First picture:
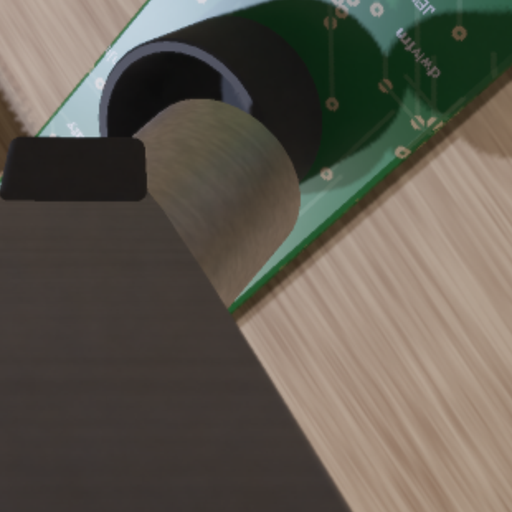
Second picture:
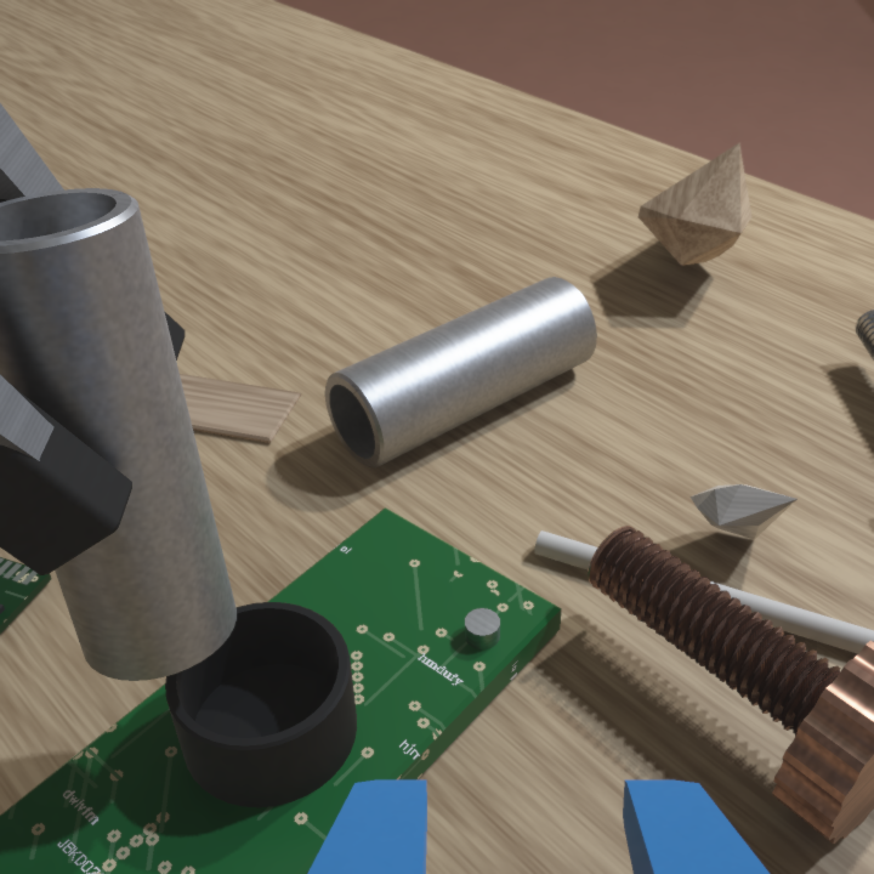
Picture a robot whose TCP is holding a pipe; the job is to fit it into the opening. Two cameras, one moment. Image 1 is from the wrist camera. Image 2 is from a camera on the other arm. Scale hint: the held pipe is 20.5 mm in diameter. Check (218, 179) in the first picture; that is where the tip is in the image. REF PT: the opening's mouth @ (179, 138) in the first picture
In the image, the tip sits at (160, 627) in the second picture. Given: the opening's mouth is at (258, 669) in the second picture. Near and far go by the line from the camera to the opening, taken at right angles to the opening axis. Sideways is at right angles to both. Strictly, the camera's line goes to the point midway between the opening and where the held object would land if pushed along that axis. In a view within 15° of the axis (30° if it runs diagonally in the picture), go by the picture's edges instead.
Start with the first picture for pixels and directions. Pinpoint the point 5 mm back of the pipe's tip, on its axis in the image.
(198, 200)

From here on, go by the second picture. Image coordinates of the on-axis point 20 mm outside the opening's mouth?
(237, 570)

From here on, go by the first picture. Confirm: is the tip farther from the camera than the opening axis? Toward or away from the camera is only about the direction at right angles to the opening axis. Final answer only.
no

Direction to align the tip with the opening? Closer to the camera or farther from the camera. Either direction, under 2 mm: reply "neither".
farther

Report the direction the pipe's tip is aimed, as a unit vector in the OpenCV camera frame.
[0.49, -0.43, 0.76]

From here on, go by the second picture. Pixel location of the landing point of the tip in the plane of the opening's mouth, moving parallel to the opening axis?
(173, 672)

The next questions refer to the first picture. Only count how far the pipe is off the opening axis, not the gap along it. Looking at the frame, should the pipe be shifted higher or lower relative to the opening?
Higher

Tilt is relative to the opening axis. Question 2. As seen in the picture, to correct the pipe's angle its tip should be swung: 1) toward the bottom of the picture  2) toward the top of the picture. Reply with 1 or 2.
1

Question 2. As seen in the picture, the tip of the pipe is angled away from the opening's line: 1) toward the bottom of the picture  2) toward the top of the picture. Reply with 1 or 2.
2

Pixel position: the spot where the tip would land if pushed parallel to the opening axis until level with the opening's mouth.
(260, 155)

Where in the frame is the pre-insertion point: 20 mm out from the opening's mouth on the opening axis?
(82, 187)

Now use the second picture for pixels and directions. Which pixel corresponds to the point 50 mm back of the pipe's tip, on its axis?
(59, 277)
